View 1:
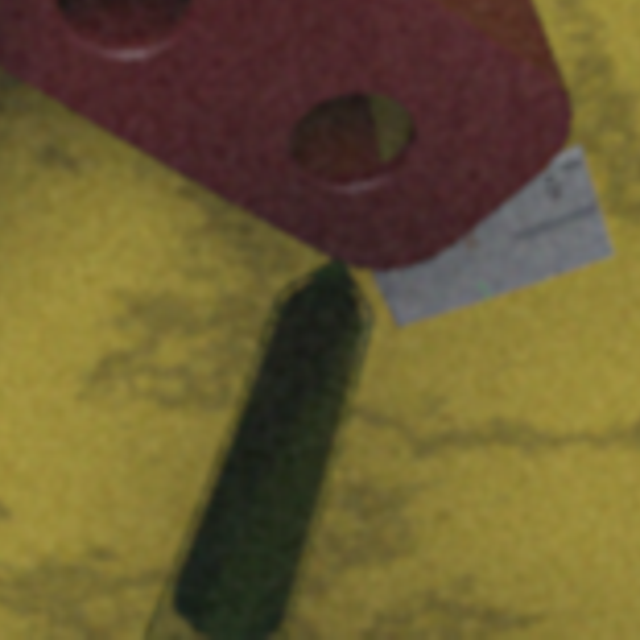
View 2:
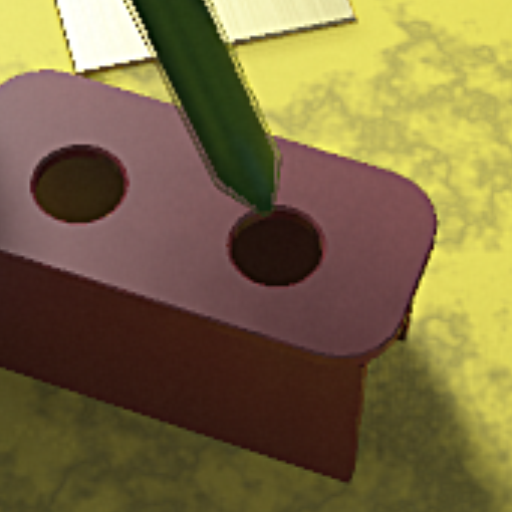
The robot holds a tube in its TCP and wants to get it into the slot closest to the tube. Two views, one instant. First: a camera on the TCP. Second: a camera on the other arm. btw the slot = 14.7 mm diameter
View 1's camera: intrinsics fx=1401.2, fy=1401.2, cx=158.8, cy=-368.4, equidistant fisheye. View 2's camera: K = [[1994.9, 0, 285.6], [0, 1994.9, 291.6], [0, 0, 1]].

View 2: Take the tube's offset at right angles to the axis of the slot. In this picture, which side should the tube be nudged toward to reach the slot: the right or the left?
It should be nudged toward the right.
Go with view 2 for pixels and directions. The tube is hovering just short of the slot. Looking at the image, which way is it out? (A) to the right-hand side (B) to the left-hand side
B
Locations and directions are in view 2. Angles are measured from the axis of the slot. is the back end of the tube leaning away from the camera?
yes
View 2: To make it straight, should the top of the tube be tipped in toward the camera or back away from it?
It should be tipped 7 degrees in toward the camera.
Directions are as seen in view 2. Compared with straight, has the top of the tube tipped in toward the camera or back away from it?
It has tipped 7 degrees back away from the camera.
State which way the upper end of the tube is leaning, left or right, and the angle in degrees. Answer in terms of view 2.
Left, 19 degrees
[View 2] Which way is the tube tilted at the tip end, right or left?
Right
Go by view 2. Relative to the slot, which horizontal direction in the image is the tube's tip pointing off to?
Right
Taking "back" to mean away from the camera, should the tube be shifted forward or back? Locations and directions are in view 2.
back
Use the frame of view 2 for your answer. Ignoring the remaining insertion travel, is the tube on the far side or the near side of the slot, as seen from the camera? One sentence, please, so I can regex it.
It is on the near side.
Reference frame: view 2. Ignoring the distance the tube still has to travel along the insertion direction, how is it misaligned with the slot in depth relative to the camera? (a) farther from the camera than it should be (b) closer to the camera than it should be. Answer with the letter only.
b
